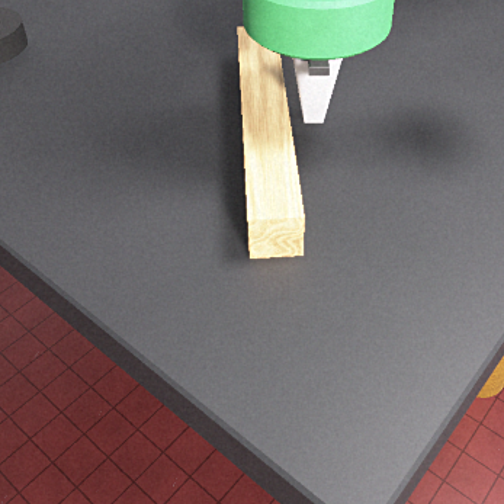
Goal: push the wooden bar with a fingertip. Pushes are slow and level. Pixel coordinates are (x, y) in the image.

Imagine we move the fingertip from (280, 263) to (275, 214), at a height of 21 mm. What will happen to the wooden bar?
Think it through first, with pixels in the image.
In the image, it goes mostly up.
The center of mass is at (265, 122). Projected to the push's height, it's at (264, 113).
The push's line passes through the center of mass.
Pushing up, through the center of mass, slides it with almost no turn.
Answer: It slides along with almost no turn.
